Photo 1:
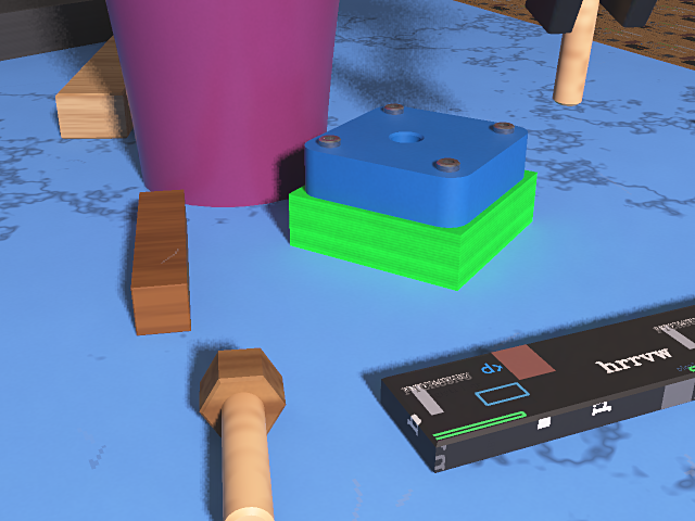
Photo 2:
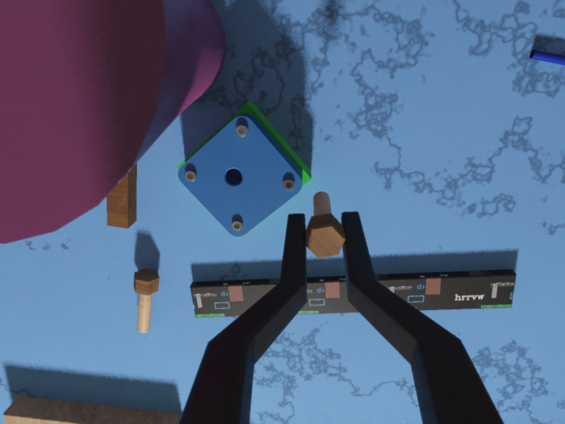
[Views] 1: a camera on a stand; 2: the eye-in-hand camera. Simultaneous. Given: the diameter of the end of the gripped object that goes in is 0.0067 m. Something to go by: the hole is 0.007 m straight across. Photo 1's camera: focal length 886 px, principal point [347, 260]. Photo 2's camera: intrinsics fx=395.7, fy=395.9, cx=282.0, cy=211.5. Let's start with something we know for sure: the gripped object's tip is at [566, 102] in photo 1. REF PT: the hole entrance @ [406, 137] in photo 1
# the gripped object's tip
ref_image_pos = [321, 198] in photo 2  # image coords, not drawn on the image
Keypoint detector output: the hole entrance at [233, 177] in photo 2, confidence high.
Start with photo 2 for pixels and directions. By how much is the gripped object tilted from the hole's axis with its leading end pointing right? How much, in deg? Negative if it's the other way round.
-2
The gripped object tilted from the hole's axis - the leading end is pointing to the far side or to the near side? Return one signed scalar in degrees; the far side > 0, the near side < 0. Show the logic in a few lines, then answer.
If it were straight, the gripped object would be seen about 19° from end-on
It's seen about 24° from end-on
Its tail end leans 24 - 19 = 5° to the far side, so its leading end points to the near side
Answer: -5
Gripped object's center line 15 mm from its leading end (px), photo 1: [577, 37]
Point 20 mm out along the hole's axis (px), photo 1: [409, 49]
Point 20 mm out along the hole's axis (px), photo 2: [224, 191]
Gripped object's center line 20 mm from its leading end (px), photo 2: [323, 220]
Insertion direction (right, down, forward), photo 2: [0.06, -0.35, 0.93]
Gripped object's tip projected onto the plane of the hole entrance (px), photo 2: [320, 193]
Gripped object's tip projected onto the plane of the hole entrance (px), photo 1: [563, 130]
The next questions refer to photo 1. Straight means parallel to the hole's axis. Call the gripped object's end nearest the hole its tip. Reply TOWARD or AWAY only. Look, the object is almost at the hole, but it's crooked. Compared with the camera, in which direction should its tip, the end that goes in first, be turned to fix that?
TOWARD
